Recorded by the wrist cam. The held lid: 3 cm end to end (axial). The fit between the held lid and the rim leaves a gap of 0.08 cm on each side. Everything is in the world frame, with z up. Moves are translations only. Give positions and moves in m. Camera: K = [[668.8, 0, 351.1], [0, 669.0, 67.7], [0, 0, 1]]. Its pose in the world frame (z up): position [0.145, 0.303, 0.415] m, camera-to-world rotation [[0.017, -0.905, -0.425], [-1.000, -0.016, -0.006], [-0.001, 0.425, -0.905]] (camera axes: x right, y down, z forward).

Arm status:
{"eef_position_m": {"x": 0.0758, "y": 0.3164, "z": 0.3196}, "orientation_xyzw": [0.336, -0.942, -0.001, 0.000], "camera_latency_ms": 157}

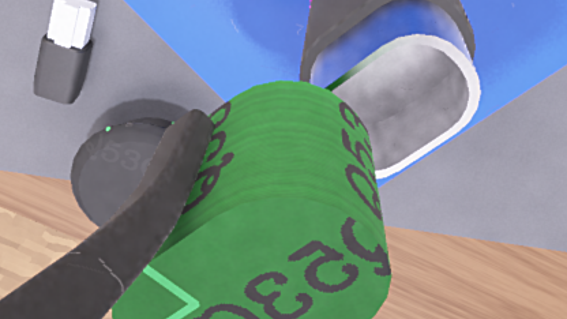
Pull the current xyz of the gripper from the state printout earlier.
{"x": 0.0758, "y": 0.3164, "z": 0.3196}
